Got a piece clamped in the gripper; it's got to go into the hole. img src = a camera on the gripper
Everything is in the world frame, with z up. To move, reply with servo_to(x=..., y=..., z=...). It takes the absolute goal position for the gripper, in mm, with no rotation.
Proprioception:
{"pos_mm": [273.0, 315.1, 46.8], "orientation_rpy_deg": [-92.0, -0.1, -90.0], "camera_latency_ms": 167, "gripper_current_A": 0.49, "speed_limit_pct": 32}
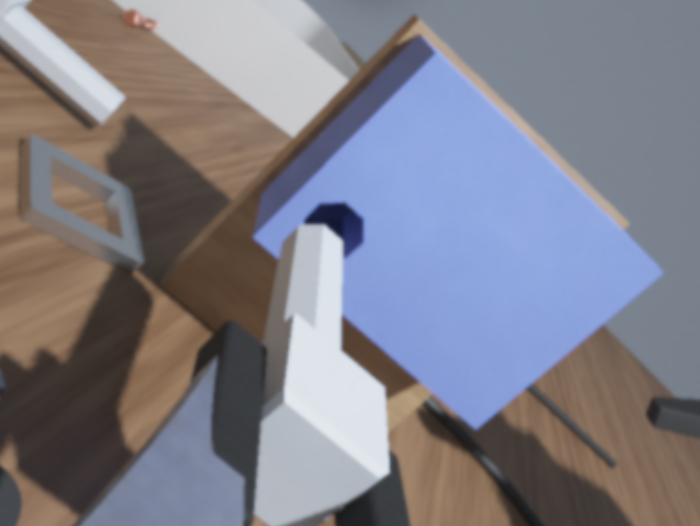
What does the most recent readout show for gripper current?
0.49 A
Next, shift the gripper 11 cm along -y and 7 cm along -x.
servo_to(x=203.0, y=205.1, z=46.8)
